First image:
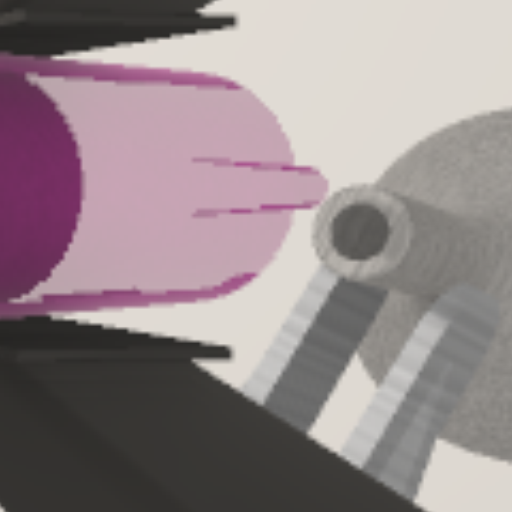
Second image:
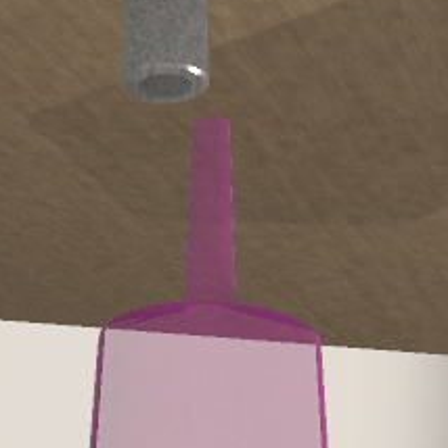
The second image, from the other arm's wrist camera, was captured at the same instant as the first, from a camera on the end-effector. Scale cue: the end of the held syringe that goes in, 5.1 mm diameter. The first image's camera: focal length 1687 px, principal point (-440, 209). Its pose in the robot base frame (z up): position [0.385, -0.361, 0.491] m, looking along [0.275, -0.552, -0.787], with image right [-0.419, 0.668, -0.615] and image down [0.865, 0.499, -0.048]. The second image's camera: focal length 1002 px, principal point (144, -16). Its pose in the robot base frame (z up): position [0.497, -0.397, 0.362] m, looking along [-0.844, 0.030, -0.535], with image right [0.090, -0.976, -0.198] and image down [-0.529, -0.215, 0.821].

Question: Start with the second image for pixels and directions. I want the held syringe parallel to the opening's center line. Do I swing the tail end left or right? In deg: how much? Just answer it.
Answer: 2 degrees right

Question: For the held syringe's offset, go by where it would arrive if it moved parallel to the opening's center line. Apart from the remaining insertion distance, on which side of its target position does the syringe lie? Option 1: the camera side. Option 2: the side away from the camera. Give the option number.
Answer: 2

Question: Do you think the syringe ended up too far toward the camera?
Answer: No

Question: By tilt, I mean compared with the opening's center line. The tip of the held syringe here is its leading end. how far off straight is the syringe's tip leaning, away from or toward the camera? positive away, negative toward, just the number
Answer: +8°

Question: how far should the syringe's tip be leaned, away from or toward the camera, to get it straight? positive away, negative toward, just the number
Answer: -8°

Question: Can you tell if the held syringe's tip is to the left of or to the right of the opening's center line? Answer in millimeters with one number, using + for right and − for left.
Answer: 4.8

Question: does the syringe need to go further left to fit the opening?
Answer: yes

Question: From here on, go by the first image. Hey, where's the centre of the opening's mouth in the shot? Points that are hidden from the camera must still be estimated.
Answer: (359, 231)

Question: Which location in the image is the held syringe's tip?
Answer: (307, 187)

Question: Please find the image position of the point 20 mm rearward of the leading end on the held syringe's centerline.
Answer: (206, 187)

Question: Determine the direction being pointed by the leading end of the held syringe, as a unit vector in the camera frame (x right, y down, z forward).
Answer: [0.75, -0.01, 0.66]

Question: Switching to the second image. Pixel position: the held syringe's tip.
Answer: (210, 125)

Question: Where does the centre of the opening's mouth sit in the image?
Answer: (165, 86)

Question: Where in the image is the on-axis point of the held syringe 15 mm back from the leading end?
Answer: (209, 255)

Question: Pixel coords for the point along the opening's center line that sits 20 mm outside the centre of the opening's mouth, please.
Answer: (167, 268)

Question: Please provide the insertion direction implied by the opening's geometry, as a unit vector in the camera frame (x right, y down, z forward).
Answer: [0.00, -0.84, 0.54]

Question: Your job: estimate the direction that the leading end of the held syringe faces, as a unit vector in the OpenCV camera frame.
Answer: [0.05, -0.76, 0.65]

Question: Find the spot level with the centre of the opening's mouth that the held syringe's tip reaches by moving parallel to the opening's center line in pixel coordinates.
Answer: (209, 94)

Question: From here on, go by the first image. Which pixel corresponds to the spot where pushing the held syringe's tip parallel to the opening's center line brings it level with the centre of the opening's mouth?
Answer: (324, 193)

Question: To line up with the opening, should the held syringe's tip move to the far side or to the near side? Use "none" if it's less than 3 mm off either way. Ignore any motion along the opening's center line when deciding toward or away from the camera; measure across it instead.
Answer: Near side
